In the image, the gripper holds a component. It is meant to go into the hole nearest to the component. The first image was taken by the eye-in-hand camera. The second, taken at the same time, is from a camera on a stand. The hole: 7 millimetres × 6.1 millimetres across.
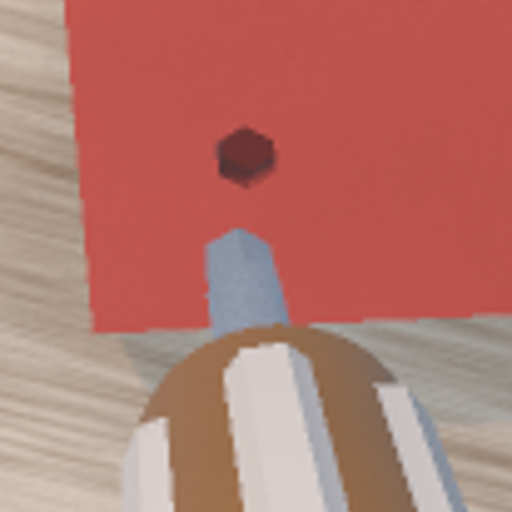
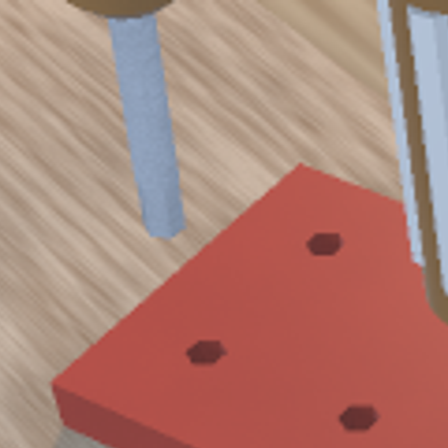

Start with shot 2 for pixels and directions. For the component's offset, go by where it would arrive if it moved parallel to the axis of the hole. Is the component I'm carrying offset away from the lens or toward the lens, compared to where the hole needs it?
It's offset toward the lens.
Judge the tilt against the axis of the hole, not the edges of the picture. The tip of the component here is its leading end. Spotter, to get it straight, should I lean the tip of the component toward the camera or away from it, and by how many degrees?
Toward the camera, 5°
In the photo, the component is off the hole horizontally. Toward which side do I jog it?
The right side
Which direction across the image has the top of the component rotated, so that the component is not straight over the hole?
Right
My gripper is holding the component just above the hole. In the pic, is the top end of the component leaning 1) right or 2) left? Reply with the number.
1
